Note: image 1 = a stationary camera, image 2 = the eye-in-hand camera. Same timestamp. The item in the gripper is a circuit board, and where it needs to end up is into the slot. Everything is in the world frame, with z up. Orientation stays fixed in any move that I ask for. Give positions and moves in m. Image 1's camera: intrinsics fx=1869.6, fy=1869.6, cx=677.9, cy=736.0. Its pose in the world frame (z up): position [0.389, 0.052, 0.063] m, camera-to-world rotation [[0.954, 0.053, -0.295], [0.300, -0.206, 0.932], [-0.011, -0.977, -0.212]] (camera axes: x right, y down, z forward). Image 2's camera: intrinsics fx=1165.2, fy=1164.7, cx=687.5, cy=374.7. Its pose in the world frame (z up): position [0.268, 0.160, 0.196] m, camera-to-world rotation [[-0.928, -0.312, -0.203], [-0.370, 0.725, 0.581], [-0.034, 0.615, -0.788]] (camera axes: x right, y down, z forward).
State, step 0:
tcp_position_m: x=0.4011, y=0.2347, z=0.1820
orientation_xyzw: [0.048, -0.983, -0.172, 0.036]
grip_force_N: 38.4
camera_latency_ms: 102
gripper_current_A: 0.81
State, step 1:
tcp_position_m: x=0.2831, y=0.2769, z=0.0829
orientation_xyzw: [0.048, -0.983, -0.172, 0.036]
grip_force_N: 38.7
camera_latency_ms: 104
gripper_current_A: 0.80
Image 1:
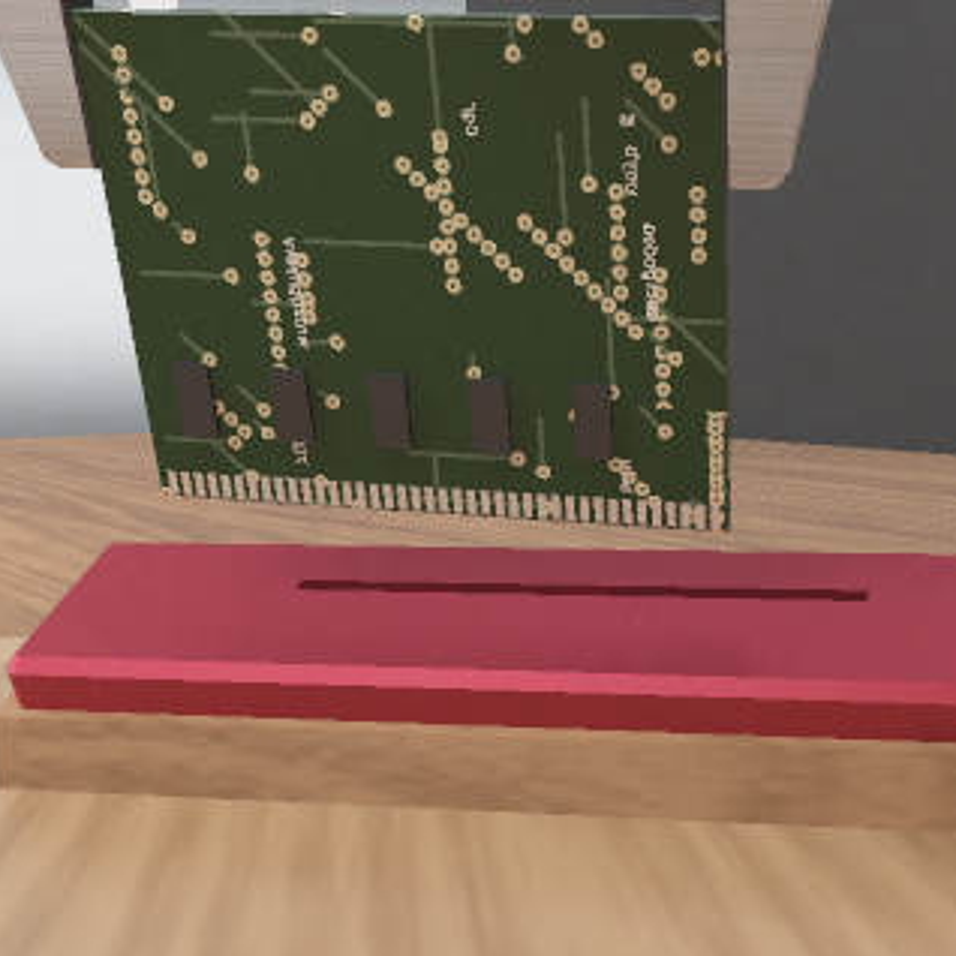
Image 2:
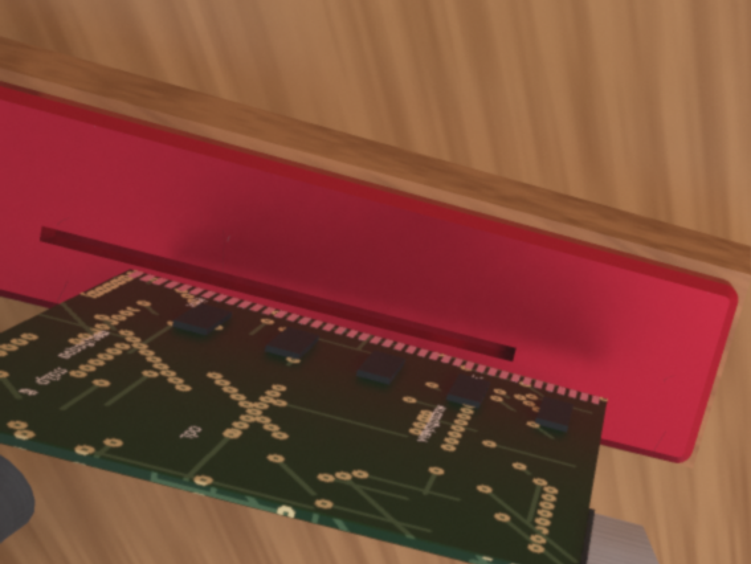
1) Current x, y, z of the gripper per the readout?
x=0.2831, y=0.2769, z=0.0829
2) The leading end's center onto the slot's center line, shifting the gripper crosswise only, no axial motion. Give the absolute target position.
x=0.3009, y=0.2781, z=0.0828
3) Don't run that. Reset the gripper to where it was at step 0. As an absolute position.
x=0.4011, y=0.2347, z=0.1820
